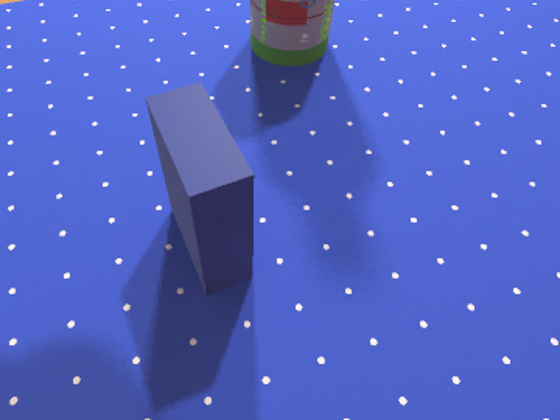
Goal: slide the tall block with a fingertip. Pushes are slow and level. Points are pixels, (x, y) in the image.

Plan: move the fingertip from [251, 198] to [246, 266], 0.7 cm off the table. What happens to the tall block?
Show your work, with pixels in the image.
In the image, it goes mostly down.
The center of mass is at [204, 195]. Projected to the push's height, it's at [209, 234].
The push's line passes right of the center of mass.
Pushing down, right of the center of mass, turns it clockwise.
Answer: It slides, and turns clockwise by about 10° (seen from above).
